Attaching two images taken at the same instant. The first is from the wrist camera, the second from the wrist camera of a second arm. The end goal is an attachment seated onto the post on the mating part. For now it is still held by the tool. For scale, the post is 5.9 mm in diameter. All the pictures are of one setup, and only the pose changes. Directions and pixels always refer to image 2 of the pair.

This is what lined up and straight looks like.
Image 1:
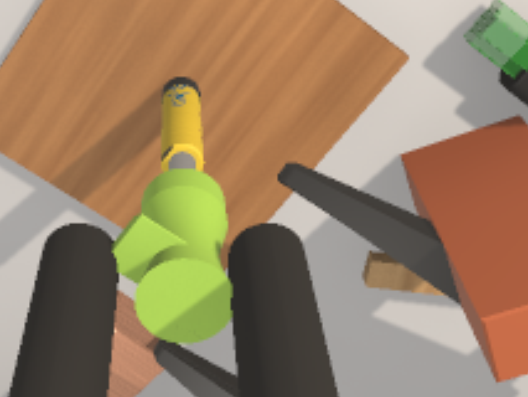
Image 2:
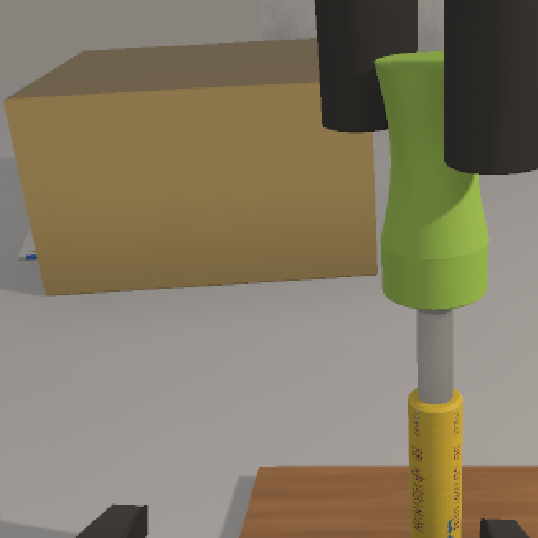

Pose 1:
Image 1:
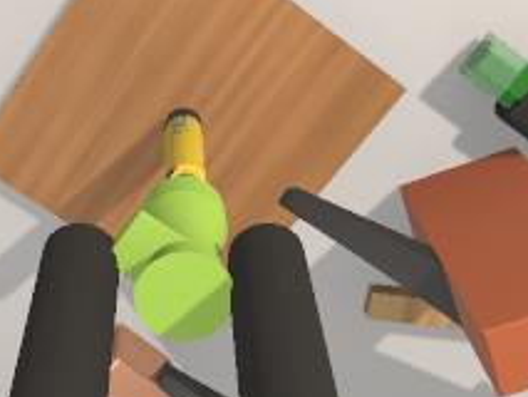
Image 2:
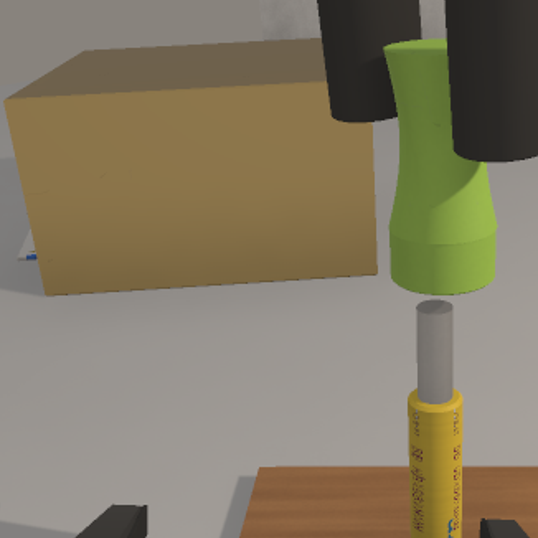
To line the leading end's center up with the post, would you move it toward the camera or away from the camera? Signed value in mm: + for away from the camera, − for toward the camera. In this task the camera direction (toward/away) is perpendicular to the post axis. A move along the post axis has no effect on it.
-2
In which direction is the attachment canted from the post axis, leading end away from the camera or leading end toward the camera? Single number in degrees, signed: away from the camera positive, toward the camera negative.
0.0
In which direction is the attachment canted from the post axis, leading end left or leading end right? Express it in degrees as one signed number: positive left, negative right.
0.0

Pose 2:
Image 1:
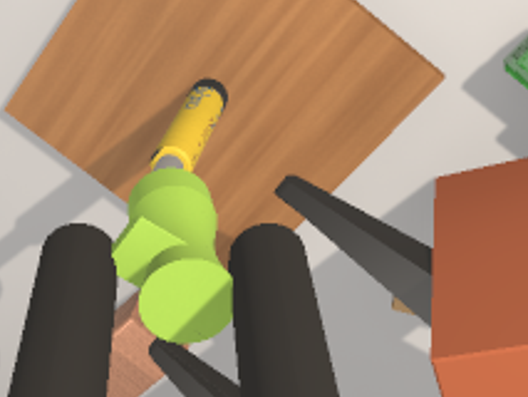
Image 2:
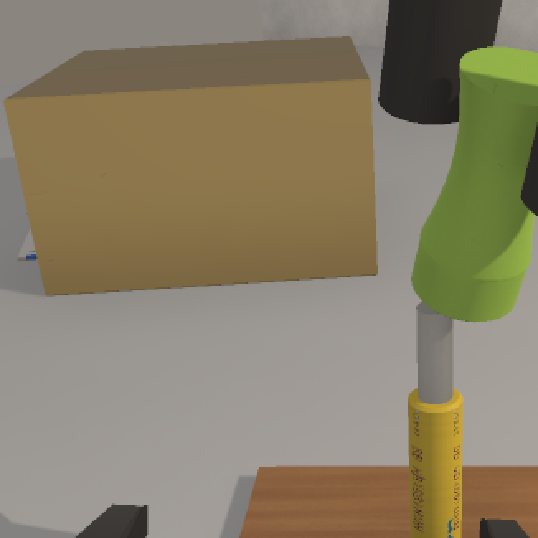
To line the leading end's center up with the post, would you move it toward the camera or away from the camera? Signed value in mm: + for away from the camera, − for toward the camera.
3
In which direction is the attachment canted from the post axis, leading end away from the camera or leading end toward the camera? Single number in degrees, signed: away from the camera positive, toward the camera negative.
14.7
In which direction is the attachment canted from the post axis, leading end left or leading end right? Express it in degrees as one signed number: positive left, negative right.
12.0

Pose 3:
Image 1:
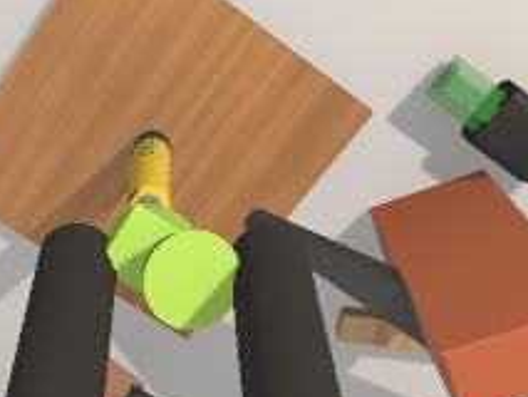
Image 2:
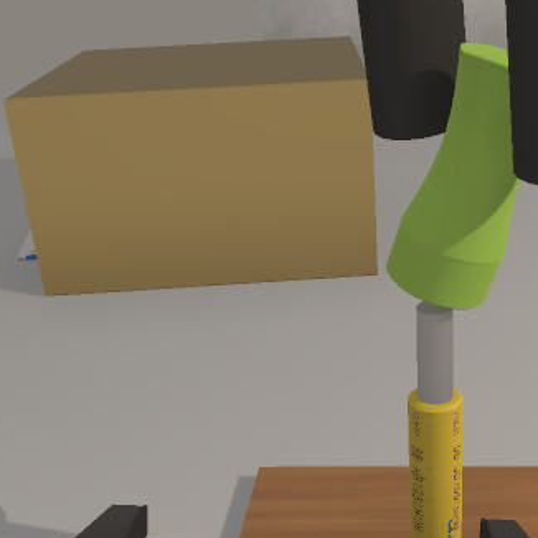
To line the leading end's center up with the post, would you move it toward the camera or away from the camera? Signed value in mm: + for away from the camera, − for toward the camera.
0
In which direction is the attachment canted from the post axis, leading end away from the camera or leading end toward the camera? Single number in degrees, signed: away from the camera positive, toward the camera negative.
3.9
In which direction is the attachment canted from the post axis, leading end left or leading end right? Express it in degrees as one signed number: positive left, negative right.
19.0

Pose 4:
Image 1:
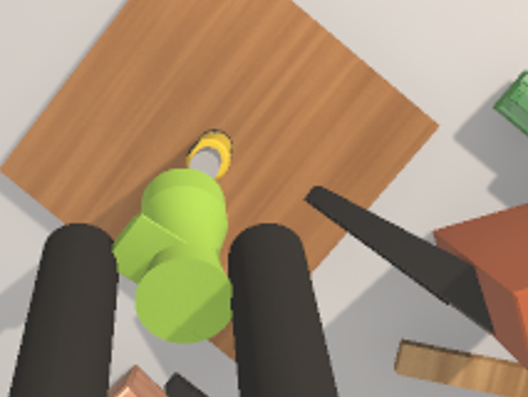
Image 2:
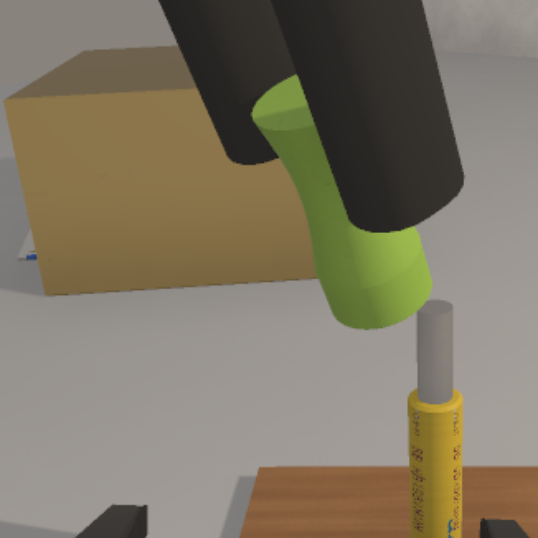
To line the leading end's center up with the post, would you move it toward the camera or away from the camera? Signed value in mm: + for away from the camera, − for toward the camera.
1
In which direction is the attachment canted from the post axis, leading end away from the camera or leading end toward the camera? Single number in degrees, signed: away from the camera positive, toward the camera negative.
16.1
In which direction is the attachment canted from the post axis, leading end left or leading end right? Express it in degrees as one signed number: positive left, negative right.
-13.1
